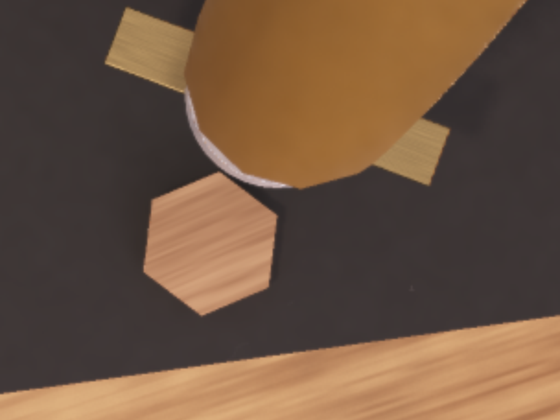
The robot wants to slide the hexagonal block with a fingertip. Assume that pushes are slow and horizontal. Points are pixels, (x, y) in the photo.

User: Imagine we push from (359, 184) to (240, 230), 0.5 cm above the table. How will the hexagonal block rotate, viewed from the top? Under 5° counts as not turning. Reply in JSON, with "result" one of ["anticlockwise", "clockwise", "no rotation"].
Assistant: {"result": "no rotation"}

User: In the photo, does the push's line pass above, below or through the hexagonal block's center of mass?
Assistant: Through it

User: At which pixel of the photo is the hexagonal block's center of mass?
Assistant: (209, 243)

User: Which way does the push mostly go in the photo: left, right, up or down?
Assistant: left
